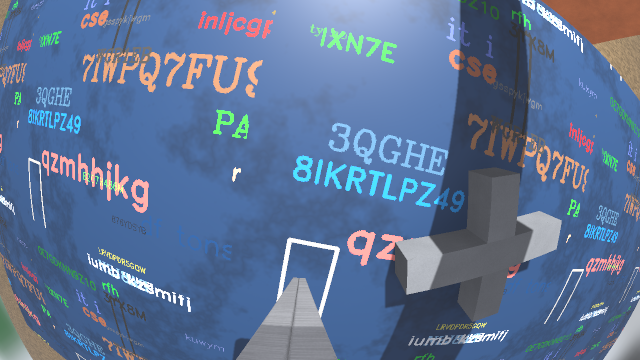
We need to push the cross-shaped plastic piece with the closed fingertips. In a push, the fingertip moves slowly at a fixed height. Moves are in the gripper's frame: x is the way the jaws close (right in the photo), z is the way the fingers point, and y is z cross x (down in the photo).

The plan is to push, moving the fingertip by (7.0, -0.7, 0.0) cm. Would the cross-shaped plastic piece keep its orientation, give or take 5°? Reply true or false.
true

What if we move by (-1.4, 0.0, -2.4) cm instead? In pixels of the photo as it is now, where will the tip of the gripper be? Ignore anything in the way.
(264, 316)
